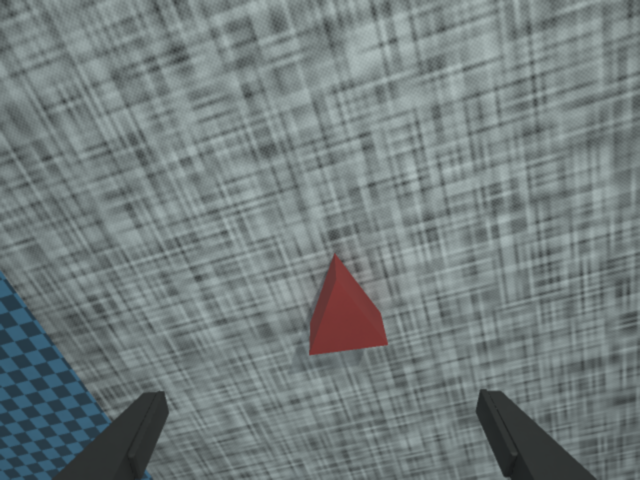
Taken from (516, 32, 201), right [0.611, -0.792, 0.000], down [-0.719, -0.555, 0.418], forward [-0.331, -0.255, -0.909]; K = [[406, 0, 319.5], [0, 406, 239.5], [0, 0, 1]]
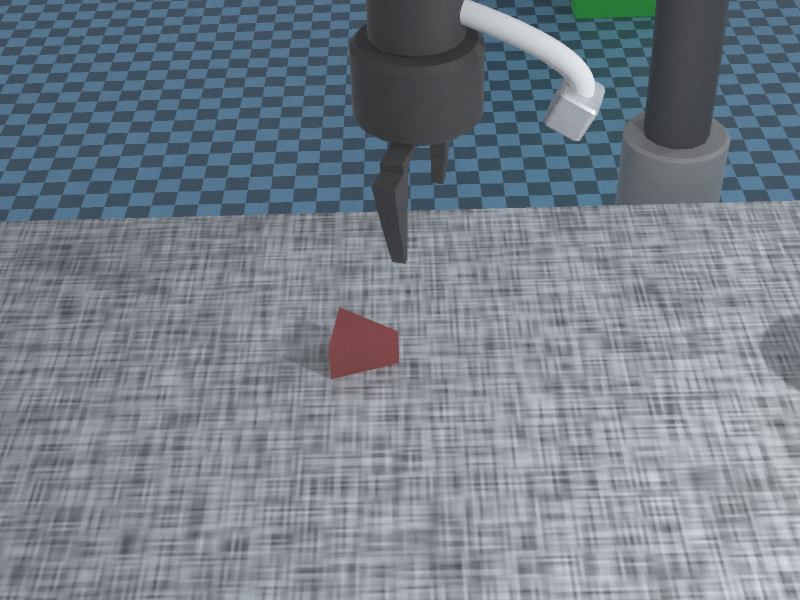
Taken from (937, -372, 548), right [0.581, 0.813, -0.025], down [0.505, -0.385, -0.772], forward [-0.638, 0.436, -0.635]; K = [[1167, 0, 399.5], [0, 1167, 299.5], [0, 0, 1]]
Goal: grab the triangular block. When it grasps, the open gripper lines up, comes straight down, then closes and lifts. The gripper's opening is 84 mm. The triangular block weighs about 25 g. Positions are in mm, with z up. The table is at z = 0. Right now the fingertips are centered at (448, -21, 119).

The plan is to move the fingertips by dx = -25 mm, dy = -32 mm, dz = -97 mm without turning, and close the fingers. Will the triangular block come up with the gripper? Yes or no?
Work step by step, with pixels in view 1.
Open fingertips: (260, 313) and (418, 312)
Their height above the table: 22 mm
Way in: clear.
The fingers overlap it by 7 mm from their tips.
Width at the pads: 27 mm
Once gripped, the pads press on it about 25° from head-on.
Weight: about 25 g
Center of mass: (343, 311), 4 mm horizontally from the middle of where it's gripped
The pads can hold that.
Answer: Yes

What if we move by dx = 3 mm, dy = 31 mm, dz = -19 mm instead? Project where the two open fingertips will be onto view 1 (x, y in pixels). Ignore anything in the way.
(99, 295) and (388, 294)

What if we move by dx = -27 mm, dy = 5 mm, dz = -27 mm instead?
(143, 380) and (383, 378)

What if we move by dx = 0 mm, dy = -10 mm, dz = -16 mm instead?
(214, 375) and (481, 373)

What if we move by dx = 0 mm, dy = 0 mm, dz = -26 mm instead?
(194, 339) and (449, 337)

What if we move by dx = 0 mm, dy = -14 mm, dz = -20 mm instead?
(226, 372) and (485, 371)

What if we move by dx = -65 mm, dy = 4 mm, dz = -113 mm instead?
(174, 311) and (320, 310)

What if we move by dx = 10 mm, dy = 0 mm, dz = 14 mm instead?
(168, 422) and (530, 420)
